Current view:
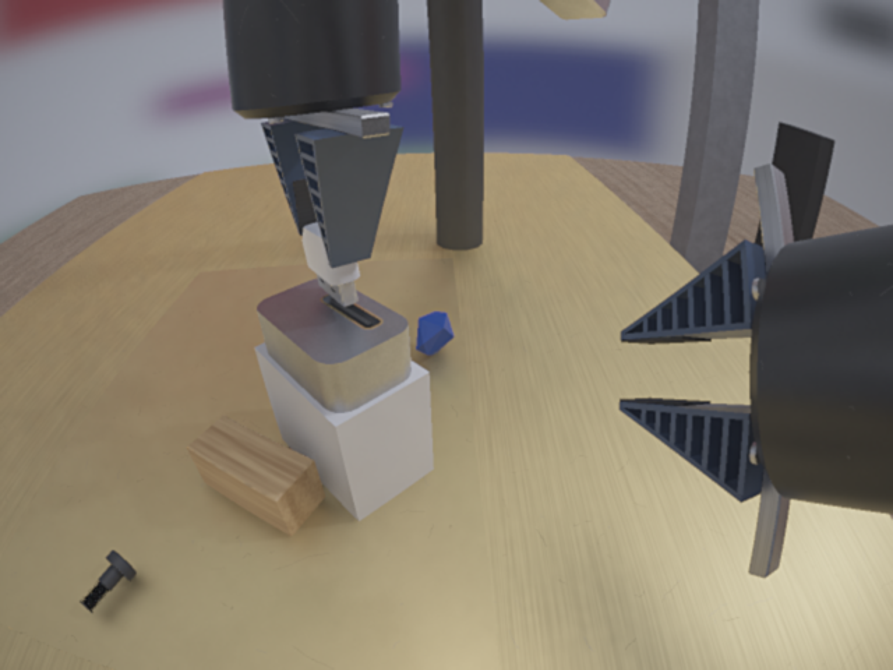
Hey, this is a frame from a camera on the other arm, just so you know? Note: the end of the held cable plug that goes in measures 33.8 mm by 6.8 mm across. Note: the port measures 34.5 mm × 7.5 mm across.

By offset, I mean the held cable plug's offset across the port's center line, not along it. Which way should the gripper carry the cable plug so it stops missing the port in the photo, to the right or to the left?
It should carry it to the right.
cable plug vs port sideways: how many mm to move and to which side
4 mm, right
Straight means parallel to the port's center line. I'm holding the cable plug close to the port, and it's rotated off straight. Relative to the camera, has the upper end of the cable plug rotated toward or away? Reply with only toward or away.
away
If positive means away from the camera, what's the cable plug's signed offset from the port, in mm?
+7 mm
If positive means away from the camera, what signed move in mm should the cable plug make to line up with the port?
-7 mm
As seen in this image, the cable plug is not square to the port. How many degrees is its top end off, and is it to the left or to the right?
5 degrees, to the left
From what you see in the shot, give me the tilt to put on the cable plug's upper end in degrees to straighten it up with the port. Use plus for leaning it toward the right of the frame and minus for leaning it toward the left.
5°
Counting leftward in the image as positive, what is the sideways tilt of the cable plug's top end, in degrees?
5°
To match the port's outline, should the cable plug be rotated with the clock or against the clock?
against
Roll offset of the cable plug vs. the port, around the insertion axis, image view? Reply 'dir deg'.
cw 12
